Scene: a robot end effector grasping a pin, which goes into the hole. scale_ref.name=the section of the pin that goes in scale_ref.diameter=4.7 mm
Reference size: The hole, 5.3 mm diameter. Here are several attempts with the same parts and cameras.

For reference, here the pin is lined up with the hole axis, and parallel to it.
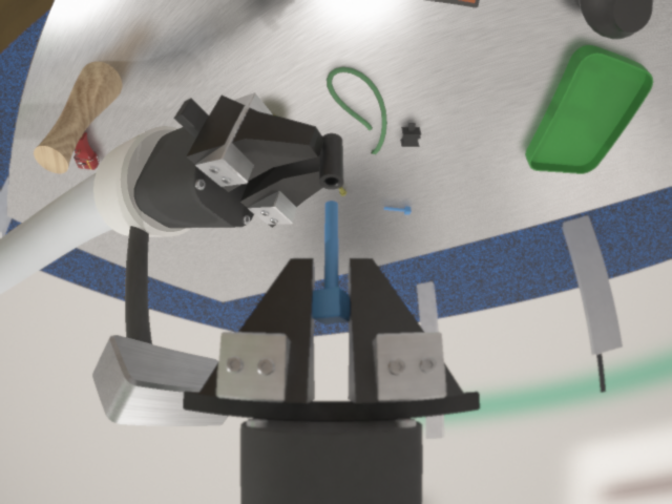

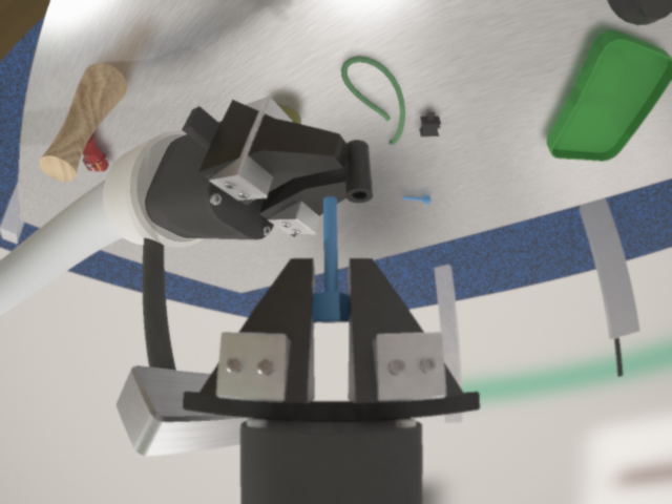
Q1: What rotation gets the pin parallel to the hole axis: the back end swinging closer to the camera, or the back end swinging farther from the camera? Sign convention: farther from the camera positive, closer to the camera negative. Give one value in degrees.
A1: -6

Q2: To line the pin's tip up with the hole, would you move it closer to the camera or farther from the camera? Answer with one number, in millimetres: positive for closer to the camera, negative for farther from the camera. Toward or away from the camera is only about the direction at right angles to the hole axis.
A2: +1.2

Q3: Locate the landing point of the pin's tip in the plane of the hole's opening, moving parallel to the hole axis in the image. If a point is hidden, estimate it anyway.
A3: (330, 198)

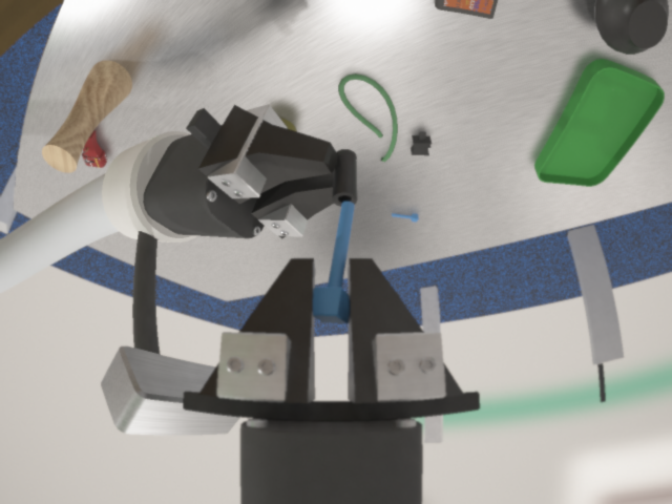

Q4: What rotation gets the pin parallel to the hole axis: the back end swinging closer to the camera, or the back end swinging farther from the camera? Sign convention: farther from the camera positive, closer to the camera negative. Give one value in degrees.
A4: +1

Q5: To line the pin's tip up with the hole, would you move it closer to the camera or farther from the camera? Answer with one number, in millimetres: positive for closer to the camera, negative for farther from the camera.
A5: -3.1

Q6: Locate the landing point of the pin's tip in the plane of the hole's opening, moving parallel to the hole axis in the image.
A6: (348, 195)

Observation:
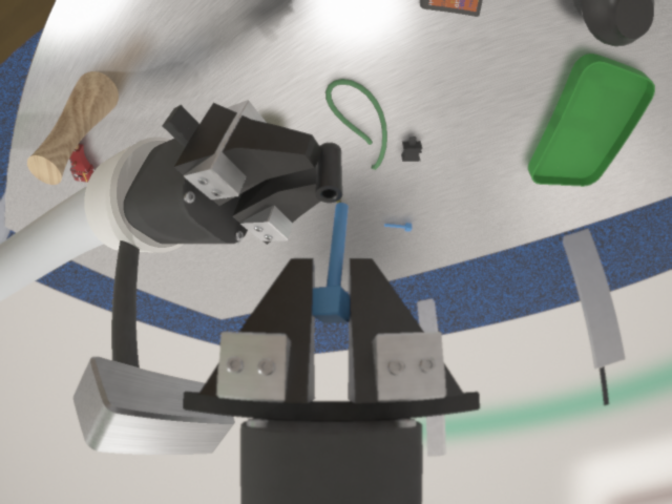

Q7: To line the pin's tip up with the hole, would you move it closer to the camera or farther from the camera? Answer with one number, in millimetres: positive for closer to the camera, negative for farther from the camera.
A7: +6.5

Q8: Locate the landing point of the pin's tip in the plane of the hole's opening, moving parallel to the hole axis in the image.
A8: (341, 205)

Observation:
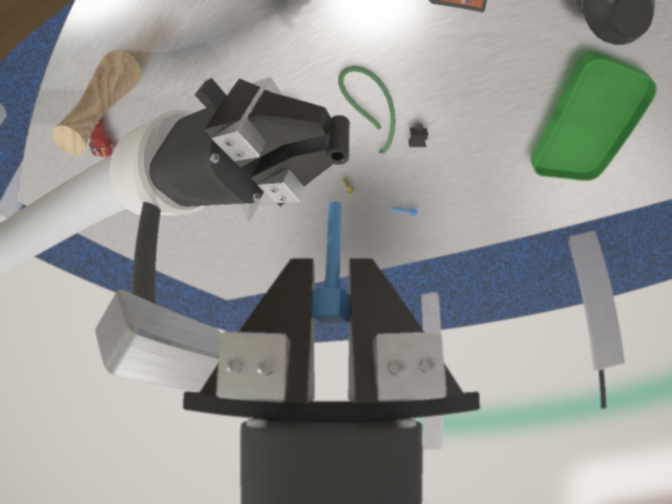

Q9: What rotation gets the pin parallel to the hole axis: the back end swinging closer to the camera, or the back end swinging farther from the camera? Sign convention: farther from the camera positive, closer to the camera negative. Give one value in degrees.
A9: 0

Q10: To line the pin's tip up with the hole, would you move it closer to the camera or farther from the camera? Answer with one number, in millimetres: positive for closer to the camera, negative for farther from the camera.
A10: 0.0

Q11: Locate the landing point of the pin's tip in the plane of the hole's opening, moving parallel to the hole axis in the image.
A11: (337, 157)

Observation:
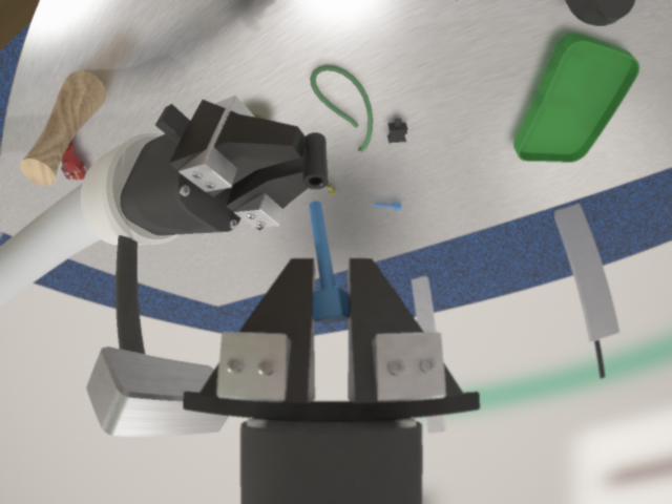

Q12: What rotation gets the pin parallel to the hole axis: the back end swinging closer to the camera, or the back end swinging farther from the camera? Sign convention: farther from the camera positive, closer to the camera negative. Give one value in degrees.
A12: 0

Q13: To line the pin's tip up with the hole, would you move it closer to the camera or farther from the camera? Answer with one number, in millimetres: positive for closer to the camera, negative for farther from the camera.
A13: +1.1

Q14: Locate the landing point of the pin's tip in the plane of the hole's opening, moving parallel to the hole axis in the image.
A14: (314, 184)

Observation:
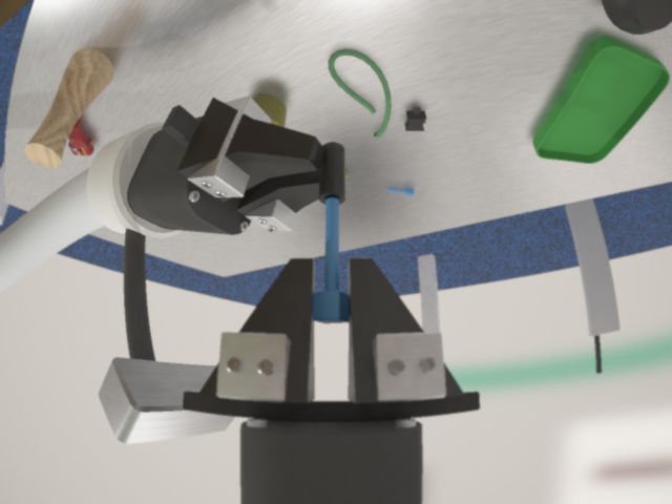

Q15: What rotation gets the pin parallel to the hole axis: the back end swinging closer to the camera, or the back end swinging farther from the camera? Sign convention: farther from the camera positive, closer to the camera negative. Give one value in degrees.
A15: 0

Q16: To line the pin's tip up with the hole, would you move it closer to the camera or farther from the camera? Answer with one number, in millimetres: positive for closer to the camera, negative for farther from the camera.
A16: +0.1

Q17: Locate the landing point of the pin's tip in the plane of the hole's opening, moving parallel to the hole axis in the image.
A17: (332, 199)

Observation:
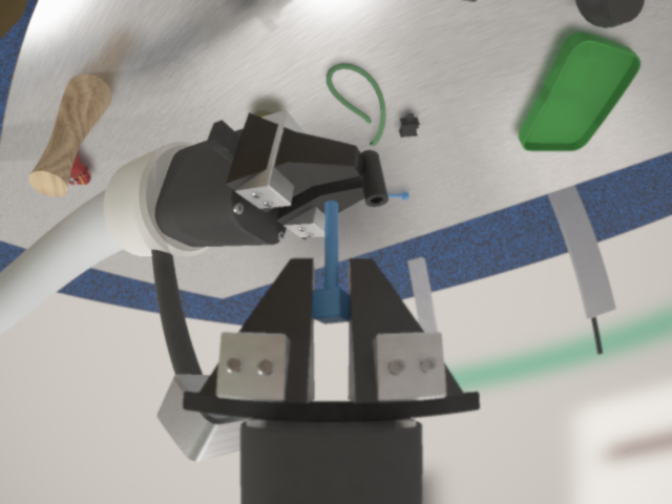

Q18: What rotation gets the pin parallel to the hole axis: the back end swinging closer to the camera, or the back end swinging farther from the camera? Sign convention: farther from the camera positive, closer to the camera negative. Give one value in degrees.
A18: +4

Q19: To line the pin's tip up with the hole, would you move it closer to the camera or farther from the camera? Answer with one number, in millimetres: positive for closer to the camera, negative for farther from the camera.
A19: -10.2

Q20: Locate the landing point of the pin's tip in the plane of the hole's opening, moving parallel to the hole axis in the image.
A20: (330, 194)
